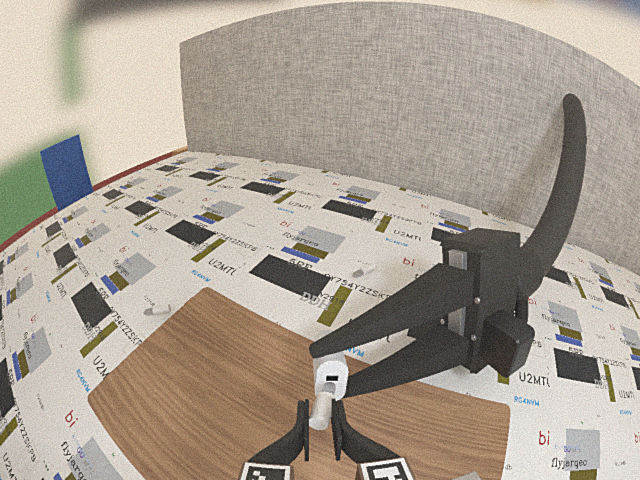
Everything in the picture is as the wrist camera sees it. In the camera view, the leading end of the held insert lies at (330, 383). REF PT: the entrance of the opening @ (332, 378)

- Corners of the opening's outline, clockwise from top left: (326, 375), (338, 375), (337, 381), (325, 381)
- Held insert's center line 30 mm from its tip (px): (319, 418)
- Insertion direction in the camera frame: [-0.06, -0.11, 0.99]
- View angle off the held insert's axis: 40 deg
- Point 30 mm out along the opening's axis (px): (338, 412)
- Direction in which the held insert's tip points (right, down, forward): [0.21, -0.11, 0.97]
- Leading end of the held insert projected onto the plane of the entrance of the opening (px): (330, 381)

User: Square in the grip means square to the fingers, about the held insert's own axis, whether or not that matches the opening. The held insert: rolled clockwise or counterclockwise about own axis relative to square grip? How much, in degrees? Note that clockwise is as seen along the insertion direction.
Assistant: 0 deg

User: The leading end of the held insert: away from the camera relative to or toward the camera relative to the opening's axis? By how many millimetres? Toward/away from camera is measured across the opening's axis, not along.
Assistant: Away, 2.0 mm

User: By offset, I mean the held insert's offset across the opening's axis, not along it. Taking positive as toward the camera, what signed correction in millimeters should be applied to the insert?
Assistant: +2.0 mm

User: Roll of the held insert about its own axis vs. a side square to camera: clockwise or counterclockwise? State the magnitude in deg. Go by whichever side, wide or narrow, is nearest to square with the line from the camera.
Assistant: Counterclockwise, 11 deg

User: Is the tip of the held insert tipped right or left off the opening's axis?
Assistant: Right

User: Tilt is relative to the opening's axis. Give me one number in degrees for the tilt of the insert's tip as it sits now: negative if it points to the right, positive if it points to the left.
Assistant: -16°
